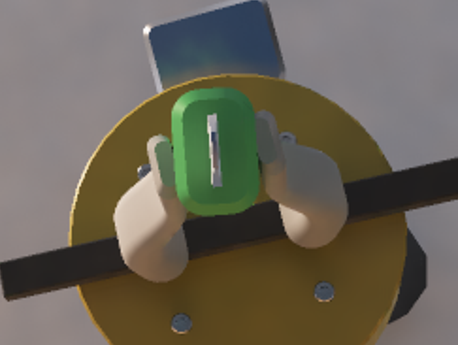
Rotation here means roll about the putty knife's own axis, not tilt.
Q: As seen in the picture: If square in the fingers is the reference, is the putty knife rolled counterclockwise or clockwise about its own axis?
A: Clockwise
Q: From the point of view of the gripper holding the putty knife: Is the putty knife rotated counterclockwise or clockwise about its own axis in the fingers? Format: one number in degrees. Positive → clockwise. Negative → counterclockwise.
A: -9
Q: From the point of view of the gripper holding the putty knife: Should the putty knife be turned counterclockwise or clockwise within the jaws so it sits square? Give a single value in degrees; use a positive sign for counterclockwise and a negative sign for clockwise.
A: -9
